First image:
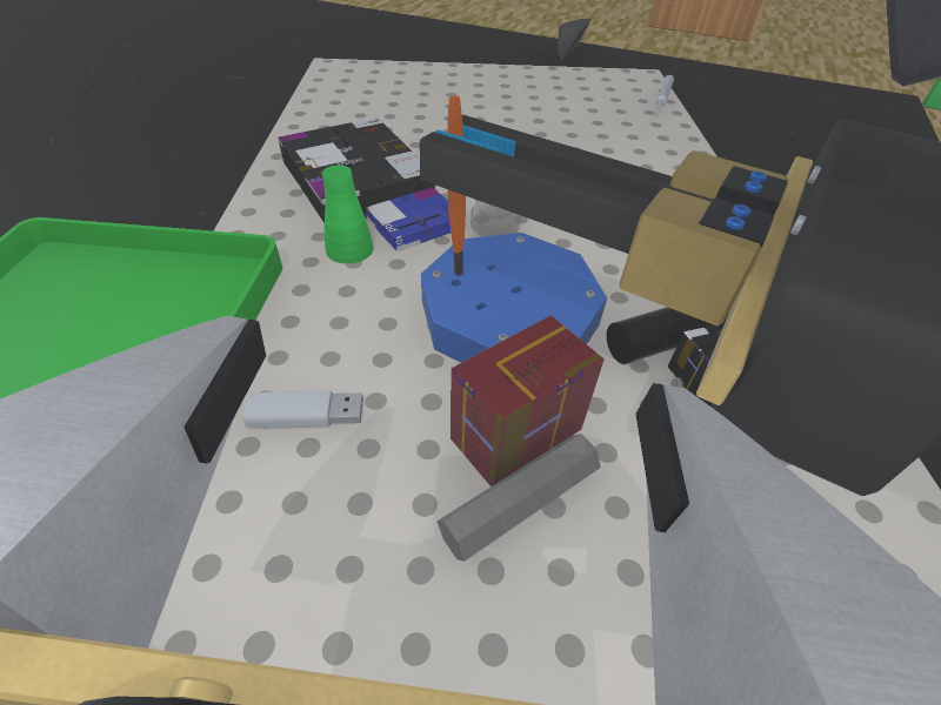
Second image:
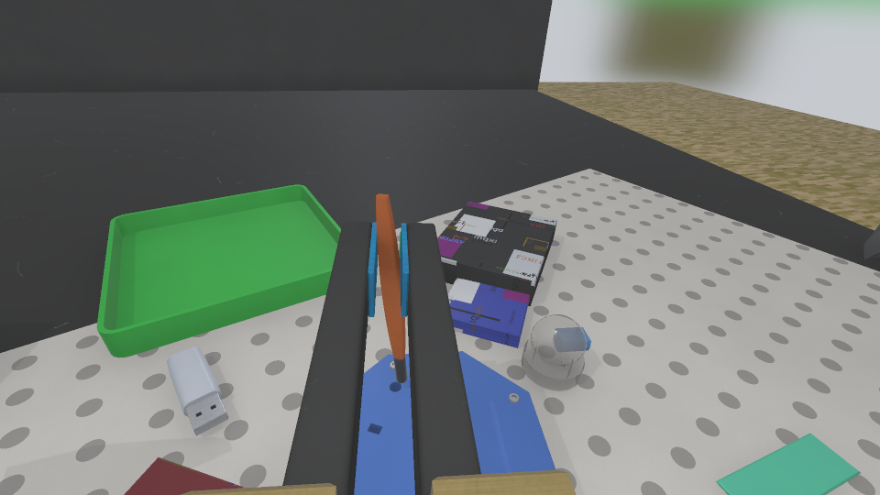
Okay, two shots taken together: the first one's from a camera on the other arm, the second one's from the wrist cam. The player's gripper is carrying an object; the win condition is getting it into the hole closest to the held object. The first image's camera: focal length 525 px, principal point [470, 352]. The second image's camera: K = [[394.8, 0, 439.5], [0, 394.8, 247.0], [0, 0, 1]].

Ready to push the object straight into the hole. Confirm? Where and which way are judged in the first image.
Not yet. Swing the object's top 3° to the far side, pivoting on its lower end. Shift the object 1.2 mm left and 2.3 mm to the near side. Then push it straight in.
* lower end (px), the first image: [458, 273]
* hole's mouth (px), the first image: [456, 282]
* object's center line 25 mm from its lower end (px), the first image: [457, 228]
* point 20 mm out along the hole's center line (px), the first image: [456, 247]
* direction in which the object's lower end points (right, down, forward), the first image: [0.00, 0.64, 0.77]
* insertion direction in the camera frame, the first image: [-0.03, 0.68, 0.73]
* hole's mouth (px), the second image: [395, 386]
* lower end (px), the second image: [401, 379]
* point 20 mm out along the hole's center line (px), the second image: [394, 351]
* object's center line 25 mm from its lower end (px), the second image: [396, 333]
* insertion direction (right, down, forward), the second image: [-0.04, 0.85, 0.52]
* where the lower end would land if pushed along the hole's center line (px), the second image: [402, 386]
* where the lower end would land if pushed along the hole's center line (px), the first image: [458, 279]
